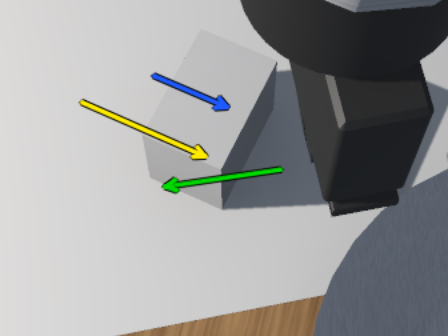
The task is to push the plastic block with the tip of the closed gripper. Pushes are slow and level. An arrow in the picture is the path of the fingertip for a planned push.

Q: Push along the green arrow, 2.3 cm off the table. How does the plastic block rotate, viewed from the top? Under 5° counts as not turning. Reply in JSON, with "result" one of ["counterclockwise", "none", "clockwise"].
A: {"result": "clockwise"}
